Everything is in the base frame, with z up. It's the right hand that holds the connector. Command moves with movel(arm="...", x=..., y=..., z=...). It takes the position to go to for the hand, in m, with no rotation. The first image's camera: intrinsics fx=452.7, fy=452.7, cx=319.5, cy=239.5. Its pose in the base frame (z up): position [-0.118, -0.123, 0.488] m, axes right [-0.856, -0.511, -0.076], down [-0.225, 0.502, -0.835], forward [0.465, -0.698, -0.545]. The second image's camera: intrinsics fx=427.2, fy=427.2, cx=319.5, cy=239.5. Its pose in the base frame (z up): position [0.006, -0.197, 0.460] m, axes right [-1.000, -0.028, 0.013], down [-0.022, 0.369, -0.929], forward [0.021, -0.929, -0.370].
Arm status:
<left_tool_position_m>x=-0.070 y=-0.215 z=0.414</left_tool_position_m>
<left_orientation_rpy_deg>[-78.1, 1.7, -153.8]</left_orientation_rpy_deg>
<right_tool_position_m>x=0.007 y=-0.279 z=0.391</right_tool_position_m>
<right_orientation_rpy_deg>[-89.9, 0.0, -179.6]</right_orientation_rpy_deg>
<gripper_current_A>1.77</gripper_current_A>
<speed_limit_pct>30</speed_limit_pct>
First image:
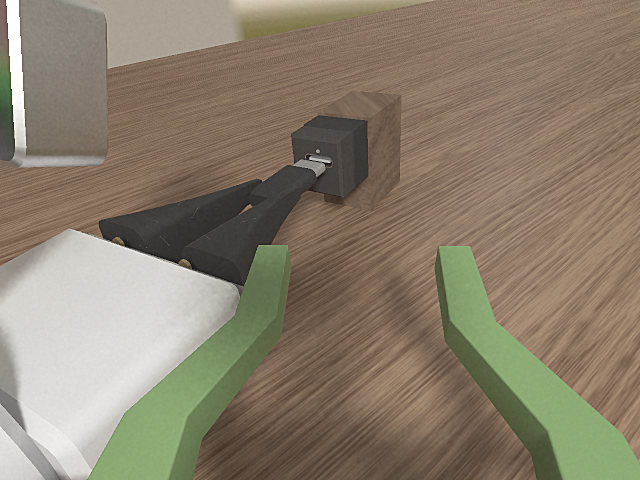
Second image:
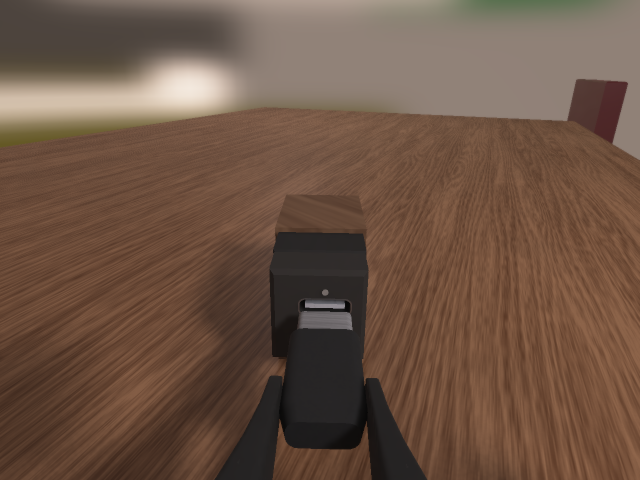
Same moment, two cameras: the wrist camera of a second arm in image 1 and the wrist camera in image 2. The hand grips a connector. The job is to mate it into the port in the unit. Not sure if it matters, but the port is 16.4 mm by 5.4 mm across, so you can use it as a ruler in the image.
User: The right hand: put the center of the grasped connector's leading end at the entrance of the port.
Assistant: movel(arm="right", x=0.007, y=-0.286, z=0.391)

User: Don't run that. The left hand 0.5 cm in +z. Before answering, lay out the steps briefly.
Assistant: Now at x=-0.070 y=-0.215 z=0.414
Move by x=0.000 y=0.000 z=0.005
x: -0.070 + 0.000 = -0.070
y: -0.215 + 0.000 = -0.215
z: 0.414 + 0.005 = 0.419
So: movel(arm="left", x=-0.070, y=-0.215, z=0.419)
